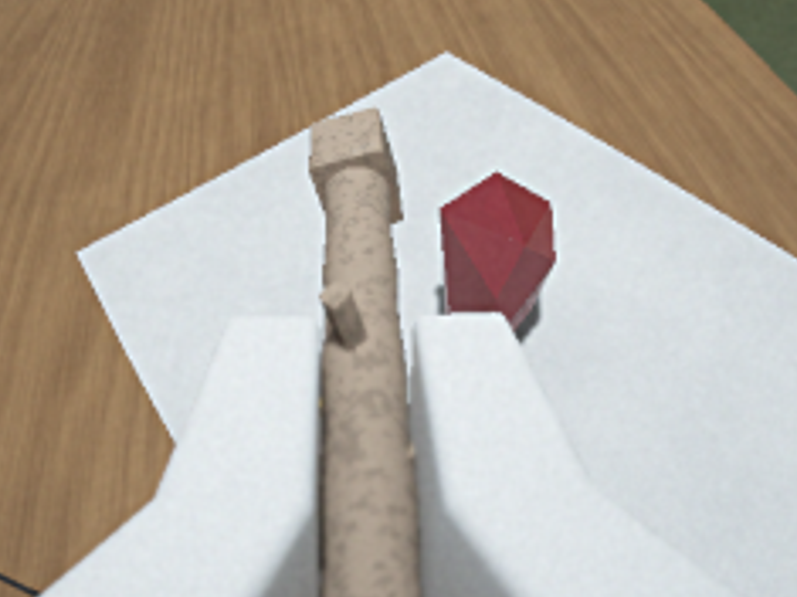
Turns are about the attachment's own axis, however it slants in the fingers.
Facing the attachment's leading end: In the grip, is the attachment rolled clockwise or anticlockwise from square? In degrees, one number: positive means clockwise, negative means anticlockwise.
16.0
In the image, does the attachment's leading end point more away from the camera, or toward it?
Away
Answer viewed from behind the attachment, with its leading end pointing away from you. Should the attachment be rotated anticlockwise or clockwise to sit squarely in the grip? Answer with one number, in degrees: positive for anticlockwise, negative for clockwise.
-16.0
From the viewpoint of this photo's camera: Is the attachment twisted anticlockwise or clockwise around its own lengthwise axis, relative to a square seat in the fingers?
Anticlockwise
